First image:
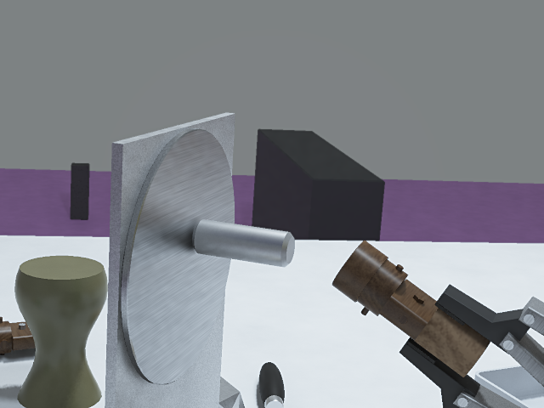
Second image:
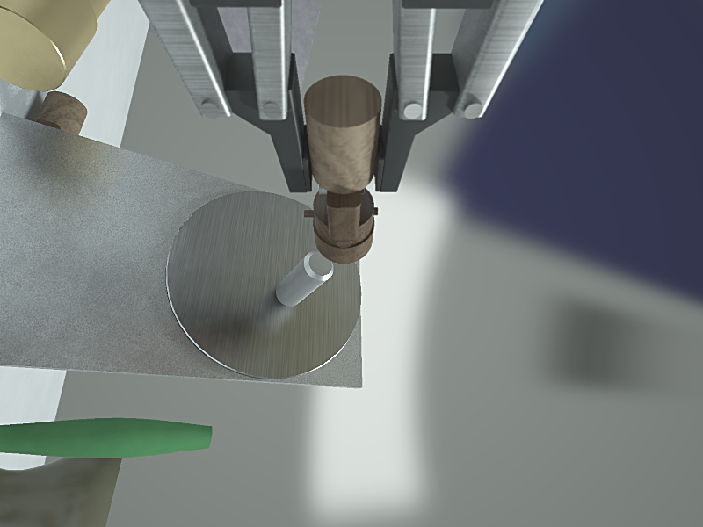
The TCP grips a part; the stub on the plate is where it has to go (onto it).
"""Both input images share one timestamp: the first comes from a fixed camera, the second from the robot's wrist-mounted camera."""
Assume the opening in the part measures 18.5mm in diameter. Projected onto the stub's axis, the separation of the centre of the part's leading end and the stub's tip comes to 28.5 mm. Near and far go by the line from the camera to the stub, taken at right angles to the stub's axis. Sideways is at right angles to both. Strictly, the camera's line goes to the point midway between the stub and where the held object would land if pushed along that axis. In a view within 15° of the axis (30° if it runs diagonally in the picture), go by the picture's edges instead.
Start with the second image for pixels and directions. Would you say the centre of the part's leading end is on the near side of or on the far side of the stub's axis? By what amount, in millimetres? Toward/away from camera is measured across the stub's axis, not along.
Near side, 1 mm

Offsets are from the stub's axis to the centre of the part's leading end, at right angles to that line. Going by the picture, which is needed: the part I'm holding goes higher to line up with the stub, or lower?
lower

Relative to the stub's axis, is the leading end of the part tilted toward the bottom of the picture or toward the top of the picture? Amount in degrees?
Down, 23 deg

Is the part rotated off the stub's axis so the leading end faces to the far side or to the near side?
Far side

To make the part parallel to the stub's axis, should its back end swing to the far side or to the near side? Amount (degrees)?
Far side, 18 deg
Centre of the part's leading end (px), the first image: (348, 262)
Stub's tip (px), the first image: (290, 250)
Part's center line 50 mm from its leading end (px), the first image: (436, 327)
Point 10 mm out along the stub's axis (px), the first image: (310, 253)
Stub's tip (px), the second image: (320, 264)
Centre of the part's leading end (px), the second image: (343, 238)
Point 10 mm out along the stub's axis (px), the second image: (329, 256)
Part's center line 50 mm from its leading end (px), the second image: (343, 159)
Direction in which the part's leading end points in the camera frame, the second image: [-0.01, 0.47, 0.89]
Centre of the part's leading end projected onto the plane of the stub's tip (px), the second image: (317, 263)
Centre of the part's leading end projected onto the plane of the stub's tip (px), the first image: (290, 253)
